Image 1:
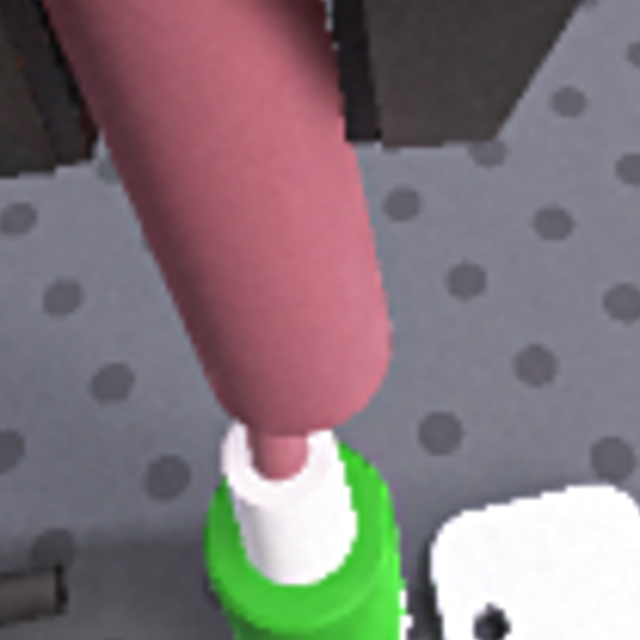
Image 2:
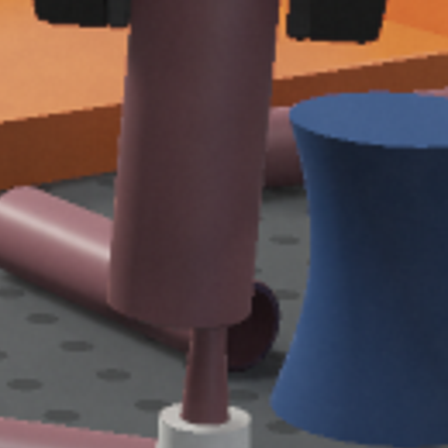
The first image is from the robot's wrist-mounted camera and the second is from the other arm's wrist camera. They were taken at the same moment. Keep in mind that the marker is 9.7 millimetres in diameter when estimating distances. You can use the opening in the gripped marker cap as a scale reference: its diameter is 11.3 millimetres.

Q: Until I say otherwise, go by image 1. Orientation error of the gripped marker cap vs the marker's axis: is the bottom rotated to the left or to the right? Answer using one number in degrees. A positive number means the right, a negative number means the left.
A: 3
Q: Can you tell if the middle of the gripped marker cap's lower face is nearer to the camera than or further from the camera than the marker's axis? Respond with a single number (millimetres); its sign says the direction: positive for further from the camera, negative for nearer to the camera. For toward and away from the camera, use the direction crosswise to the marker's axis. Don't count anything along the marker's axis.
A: 1.9
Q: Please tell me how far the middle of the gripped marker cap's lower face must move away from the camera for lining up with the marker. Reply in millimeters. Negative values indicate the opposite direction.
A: -1.9
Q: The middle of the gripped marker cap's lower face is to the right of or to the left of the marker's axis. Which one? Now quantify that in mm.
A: Right, 3.2 mm
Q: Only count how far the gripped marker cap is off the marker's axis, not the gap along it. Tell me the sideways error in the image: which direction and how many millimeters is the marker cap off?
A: Right, 3.2 mm
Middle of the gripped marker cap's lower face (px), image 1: [299, 348]
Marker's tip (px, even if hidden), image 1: [263, 392]
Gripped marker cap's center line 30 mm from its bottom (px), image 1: [223, 104]
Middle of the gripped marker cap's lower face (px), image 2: [178, 307]
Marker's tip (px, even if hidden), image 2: [209, 315]
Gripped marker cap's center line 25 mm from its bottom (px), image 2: [201, 51]
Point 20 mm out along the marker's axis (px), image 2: [217, 113]
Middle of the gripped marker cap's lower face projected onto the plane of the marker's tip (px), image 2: [177, 321]
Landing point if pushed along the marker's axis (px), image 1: [301, 357]
